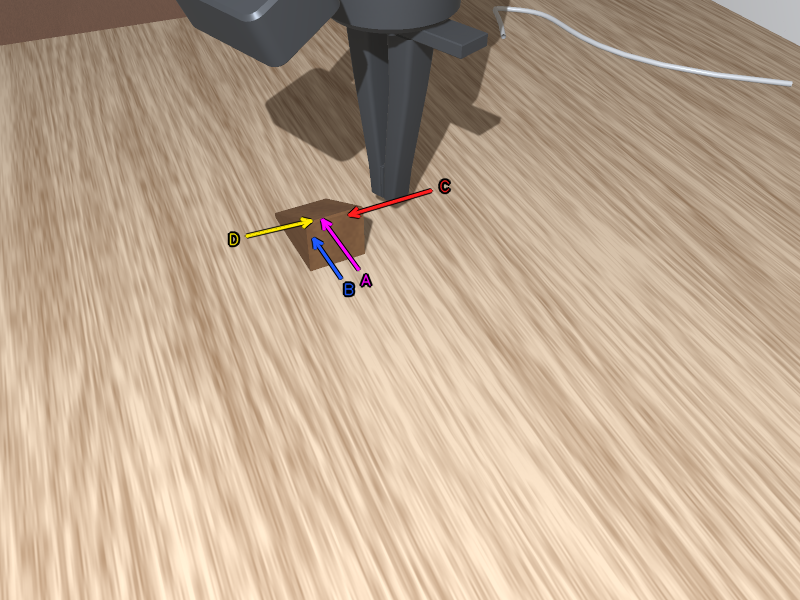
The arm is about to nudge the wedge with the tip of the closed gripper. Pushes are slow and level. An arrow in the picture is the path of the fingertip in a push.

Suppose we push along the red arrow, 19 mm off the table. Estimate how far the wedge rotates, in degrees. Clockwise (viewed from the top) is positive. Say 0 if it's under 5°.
10
